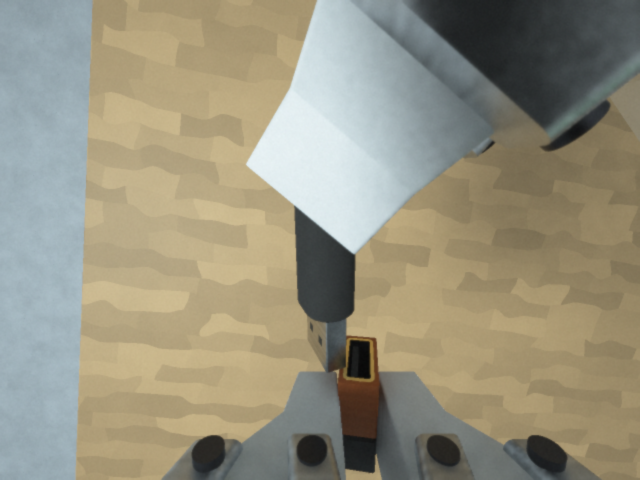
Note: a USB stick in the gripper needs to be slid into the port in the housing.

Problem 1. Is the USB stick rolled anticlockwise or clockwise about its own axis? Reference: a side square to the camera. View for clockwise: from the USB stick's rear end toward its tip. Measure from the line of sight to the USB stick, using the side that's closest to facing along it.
Anticlockwise

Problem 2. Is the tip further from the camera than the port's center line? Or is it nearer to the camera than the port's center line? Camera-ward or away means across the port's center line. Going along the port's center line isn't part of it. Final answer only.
Further

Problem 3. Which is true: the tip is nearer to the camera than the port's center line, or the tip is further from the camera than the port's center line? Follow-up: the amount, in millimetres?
Further, 0.8 mm

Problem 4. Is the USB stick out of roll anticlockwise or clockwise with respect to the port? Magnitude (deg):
Anticlockwise, 30.7°

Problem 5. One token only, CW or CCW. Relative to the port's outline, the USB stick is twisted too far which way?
CCW

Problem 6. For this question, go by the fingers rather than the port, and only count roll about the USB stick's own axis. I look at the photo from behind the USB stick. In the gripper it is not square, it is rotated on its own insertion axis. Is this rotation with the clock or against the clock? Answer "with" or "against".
against

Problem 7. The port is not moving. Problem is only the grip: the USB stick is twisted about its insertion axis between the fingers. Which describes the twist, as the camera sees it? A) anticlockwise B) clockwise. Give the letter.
A

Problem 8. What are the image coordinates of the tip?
(325, 353)

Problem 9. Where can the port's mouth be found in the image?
(359, 357)

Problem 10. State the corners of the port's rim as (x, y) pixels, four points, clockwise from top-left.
(349, 339), (369, 341), (370, 379), (346, 377)

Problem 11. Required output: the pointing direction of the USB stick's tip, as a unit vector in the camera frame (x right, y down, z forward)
[0.01, 0.96, 0.27]

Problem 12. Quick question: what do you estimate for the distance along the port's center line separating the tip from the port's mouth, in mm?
0.2 mm

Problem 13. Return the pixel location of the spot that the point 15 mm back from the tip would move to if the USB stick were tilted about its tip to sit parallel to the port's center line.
(324, 292)

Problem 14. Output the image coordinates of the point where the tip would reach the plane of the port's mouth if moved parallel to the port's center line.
(325, 353)
